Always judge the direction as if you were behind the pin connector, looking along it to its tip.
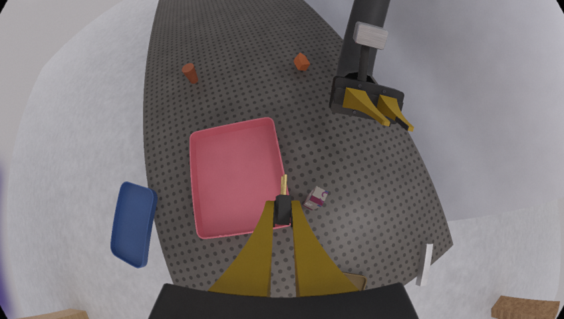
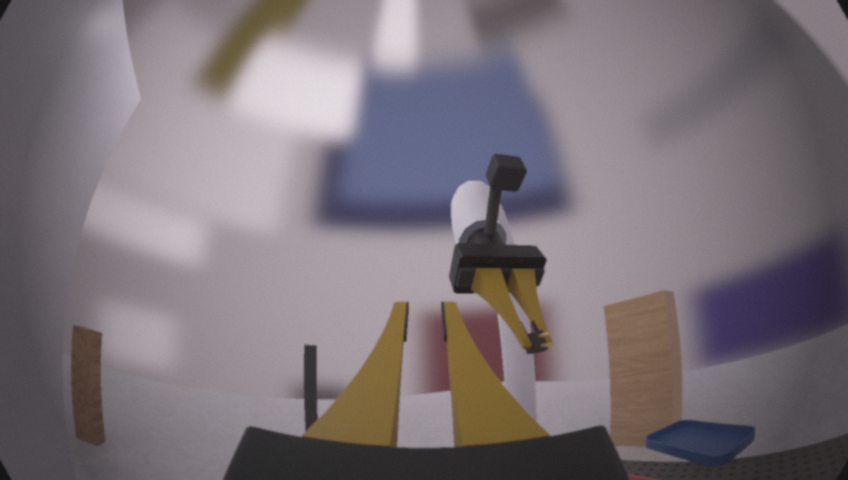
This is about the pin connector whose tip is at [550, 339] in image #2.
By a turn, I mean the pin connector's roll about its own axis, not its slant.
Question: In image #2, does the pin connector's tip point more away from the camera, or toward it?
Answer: Toward
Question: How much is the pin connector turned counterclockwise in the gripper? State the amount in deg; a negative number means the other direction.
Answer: -11
